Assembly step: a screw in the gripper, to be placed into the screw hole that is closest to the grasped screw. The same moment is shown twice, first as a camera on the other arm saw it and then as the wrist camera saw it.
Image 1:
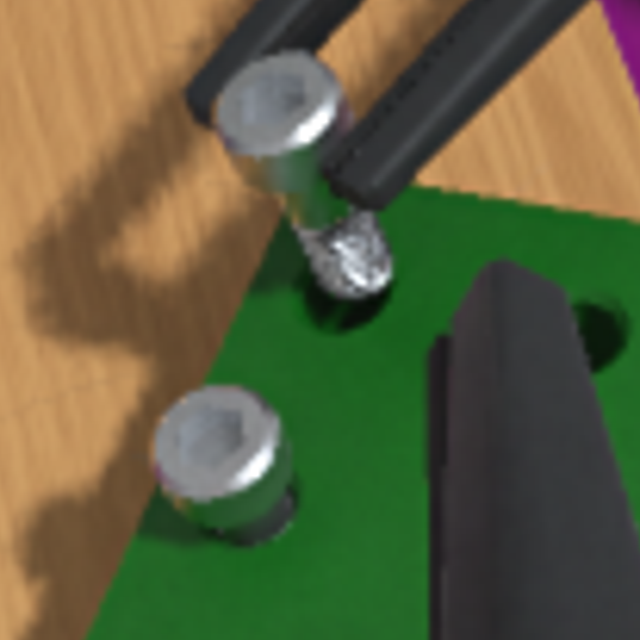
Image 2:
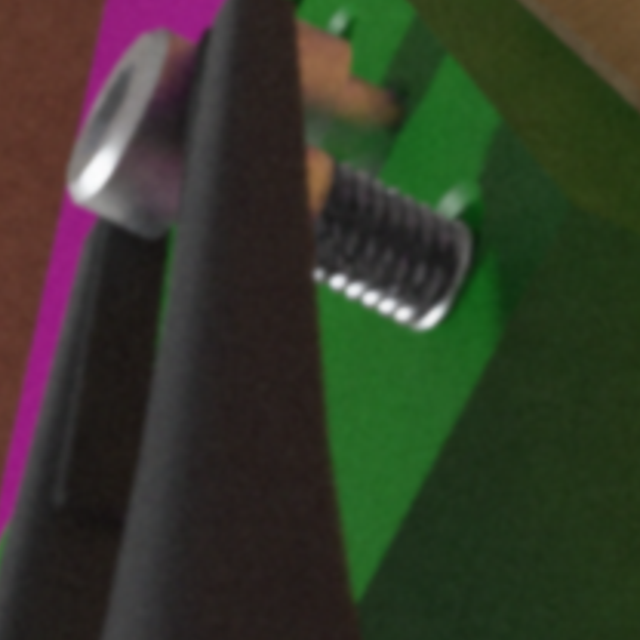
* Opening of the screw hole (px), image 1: (341, 290)
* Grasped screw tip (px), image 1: (357, 267)
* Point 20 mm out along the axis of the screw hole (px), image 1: (299, 193)
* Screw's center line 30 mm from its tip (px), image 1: (278, 110)
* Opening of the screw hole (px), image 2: (443, 253)
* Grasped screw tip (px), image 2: (442, 278)
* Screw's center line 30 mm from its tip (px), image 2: (132, 120)
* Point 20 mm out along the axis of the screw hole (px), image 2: (237, 166)
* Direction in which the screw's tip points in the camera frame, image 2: [0.85, 0.47, 0.25]
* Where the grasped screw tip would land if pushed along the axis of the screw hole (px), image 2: (447, 280)
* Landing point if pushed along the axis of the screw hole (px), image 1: (358, 270)
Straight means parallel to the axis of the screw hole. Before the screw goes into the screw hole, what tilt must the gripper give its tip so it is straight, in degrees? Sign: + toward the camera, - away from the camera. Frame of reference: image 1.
-3.2°
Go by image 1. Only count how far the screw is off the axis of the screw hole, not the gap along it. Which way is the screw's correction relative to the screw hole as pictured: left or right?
Left
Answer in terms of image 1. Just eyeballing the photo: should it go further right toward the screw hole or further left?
It should go further left.
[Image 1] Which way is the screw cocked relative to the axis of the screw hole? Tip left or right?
Right
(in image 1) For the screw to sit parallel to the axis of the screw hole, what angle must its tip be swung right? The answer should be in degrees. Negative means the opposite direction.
-2.8
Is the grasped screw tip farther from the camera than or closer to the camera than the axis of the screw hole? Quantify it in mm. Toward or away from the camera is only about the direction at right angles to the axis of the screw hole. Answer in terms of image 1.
Farther, 2 mm
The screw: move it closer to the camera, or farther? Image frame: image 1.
Closer
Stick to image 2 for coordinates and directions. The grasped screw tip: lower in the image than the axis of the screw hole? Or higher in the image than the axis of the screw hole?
Lower
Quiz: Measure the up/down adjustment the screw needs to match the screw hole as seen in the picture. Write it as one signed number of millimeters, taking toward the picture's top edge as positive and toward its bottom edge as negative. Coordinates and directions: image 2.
+2 mm
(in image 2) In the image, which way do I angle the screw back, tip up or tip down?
Tip up
